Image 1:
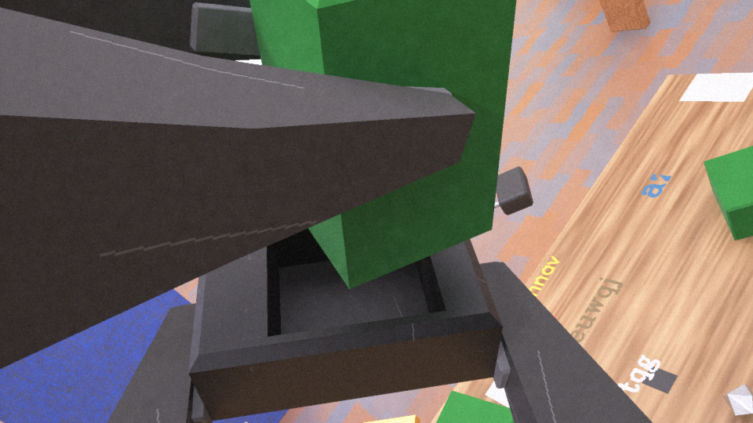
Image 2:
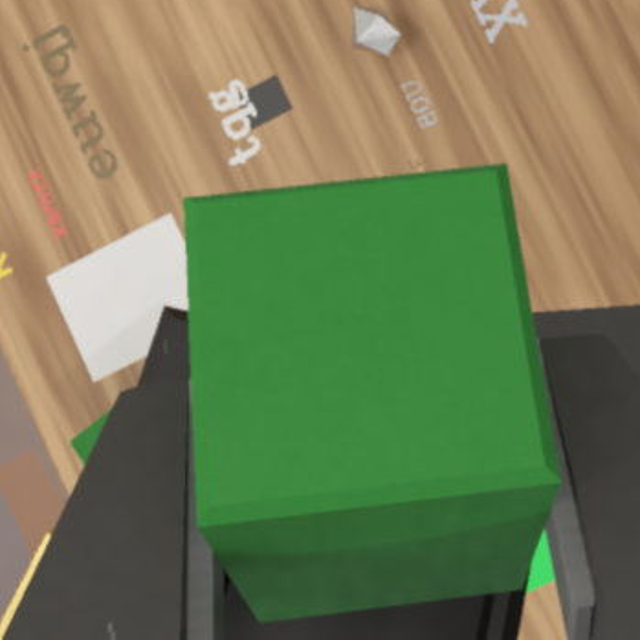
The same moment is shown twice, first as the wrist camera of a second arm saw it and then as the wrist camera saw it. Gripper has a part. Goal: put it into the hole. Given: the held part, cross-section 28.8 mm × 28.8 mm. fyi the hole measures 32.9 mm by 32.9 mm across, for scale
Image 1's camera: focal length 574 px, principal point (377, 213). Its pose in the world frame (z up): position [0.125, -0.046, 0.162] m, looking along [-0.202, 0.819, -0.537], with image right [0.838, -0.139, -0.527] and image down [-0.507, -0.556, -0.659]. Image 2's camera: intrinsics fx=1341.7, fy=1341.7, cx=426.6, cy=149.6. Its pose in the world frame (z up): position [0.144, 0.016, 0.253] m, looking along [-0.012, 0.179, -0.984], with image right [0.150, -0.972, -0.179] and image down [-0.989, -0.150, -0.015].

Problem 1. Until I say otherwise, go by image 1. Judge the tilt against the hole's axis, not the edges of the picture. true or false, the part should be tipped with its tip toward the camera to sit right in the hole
false
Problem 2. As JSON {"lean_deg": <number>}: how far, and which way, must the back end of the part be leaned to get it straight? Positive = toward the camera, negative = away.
{"lean_deg": 3}
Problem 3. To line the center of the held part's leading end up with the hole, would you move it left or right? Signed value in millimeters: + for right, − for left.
-7.8
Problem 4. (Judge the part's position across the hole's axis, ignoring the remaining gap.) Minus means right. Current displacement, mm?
-7.8 mm
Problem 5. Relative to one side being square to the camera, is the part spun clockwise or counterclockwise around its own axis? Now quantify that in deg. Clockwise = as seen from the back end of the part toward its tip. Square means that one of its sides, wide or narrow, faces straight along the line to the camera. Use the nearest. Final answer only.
27° counterclockwise
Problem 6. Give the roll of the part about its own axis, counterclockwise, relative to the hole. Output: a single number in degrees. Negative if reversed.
20
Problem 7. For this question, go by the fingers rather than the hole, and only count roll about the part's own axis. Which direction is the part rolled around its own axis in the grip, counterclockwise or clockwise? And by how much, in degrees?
0°
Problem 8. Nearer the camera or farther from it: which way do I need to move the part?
Nearer the camera.
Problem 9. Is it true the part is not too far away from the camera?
No
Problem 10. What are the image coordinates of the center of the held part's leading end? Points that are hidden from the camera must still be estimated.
(384, 217)
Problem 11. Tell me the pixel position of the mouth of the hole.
(348, 257)
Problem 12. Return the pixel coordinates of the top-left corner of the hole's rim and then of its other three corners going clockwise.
(266, 213), (412, 195), (446, 310), (267, 336)
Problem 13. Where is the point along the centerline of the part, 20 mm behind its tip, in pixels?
(380, 127)
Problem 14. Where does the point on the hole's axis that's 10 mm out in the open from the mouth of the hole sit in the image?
(344, 222)
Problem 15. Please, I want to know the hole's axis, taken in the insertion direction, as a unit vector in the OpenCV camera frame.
[0.04, 0.73, 0.68]
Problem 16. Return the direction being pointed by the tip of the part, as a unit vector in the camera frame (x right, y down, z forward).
[0.05, 0.77, 0.64]
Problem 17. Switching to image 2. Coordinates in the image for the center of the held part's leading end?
(377, 478)
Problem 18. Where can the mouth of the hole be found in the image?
(360, 562)
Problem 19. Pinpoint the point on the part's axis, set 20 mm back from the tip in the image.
(372, 428)
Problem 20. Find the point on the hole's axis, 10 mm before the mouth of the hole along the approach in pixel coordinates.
(361, 546)
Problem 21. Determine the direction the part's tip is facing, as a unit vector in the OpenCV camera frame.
[-0.01, 0.47, 0.88]
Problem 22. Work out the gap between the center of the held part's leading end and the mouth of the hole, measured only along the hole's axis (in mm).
9.9
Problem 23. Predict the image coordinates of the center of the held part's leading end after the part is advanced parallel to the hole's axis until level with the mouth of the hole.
(375, 498)
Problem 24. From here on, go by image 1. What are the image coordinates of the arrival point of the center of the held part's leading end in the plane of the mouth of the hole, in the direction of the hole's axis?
(386, 252)
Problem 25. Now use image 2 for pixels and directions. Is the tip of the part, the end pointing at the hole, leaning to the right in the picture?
Yes
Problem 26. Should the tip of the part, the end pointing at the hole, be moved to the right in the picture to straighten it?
No
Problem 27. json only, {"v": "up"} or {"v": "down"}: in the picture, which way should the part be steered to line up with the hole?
{"v": "down"}
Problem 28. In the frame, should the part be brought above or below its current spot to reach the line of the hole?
Below
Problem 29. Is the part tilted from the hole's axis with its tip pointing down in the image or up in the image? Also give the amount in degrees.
1° down
